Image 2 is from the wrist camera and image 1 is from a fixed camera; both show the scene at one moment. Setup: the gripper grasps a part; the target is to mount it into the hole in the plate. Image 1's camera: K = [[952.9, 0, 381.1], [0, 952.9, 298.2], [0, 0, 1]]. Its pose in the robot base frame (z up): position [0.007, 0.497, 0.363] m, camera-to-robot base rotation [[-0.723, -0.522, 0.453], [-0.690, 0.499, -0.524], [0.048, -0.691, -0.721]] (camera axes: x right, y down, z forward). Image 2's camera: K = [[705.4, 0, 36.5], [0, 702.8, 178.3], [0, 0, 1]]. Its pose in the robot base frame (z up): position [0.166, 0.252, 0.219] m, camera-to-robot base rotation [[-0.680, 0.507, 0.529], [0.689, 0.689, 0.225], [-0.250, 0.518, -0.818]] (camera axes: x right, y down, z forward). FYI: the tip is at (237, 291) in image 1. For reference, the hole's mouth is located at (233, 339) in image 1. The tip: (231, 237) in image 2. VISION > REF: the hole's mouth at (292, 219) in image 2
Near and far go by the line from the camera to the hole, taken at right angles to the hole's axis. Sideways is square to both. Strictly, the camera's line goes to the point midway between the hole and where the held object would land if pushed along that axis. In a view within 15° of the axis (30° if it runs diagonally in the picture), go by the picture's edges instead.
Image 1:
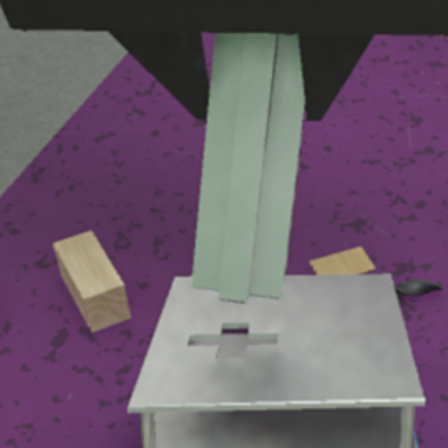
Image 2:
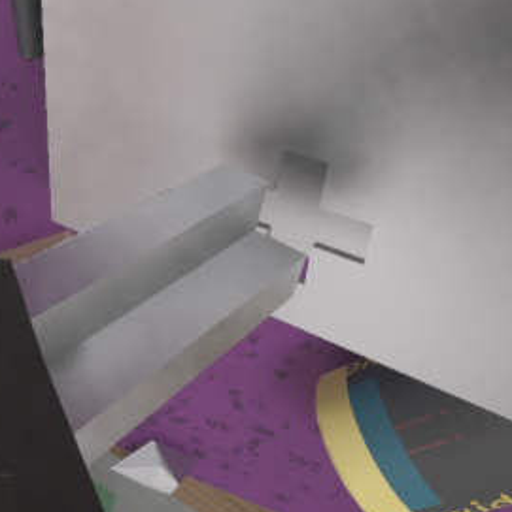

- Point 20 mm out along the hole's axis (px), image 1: (231, 294)
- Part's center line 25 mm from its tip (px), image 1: (244, 232)
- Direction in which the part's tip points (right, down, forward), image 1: [-0.14, 0.96, 0.26]
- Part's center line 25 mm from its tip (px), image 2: (169, 277)
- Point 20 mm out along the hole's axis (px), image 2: (256, 259)
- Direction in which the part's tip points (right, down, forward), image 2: [0.71, -0.28, 0.65]
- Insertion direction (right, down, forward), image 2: [0.64, -0.43, 0.64]
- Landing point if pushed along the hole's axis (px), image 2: (265, 202)
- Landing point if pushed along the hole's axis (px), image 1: (239, 332)
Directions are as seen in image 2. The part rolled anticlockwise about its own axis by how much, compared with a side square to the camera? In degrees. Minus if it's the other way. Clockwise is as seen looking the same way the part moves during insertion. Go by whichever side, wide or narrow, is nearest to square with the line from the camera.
34.9
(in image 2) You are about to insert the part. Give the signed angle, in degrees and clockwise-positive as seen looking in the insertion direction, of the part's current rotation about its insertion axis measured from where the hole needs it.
+3.6°
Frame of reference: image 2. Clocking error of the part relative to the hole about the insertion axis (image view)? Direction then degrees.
CW 3.6 deg
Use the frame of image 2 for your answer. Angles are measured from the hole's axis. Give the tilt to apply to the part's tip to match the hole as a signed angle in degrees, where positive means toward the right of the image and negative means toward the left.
-7.9°
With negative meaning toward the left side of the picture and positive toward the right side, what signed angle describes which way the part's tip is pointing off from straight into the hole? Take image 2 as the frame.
+7.9°
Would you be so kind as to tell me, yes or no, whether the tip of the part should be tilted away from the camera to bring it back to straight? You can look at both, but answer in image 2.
No
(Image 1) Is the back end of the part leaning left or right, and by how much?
Right, 8.1°
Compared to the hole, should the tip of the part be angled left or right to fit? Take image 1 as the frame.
Right.
